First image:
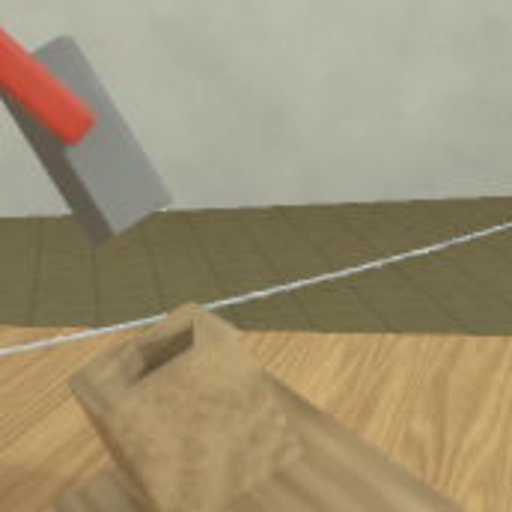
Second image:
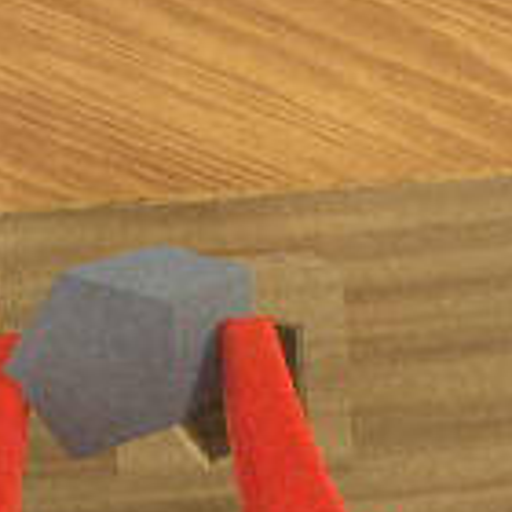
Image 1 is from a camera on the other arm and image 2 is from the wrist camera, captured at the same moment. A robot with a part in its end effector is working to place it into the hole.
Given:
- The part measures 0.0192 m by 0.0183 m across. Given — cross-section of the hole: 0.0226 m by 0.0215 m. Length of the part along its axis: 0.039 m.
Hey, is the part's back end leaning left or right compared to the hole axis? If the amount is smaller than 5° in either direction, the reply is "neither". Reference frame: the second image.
left
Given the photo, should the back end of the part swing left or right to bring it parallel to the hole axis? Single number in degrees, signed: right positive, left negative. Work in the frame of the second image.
14.8
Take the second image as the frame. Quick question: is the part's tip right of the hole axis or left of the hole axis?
left
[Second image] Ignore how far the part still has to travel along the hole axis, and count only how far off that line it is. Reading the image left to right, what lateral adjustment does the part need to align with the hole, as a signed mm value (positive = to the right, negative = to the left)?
+6.7 mm
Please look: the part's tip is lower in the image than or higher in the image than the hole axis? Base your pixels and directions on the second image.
higher
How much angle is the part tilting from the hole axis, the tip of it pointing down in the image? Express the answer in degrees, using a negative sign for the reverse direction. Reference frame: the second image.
-1.4
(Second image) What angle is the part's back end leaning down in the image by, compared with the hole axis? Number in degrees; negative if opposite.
1.4
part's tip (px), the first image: [136, 223]
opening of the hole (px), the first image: [147, 355]
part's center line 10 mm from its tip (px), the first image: [110, 181]
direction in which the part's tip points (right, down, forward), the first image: [0.53, 0.85, 0.05]
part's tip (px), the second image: [188, 318]
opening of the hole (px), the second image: [231, 384]
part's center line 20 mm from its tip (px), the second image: [146, 340]
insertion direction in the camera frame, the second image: [0.03, 0.04, 1.00]
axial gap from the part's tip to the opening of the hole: 23.2 mm
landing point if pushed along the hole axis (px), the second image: [183, 301]
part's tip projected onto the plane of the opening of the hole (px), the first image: [190, 318]
